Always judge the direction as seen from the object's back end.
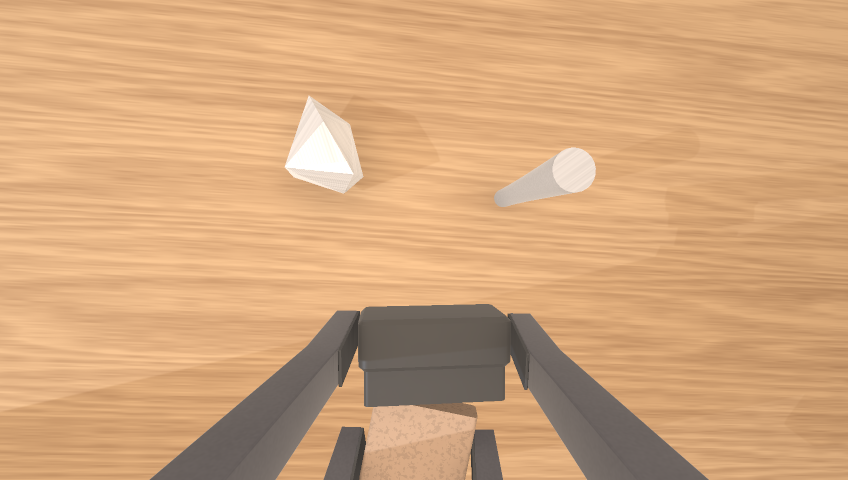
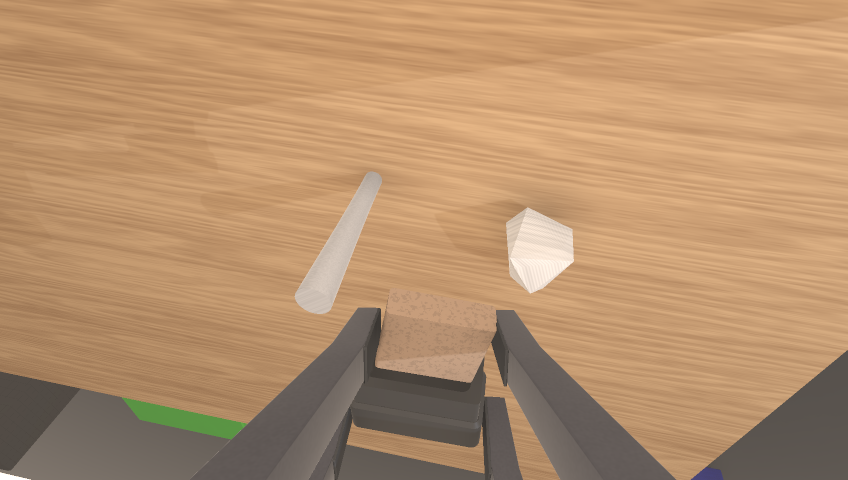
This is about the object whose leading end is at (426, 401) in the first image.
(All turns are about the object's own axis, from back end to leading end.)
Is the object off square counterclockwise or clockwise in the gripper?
Clockwise
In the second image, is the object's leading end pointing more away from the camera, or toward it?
Away
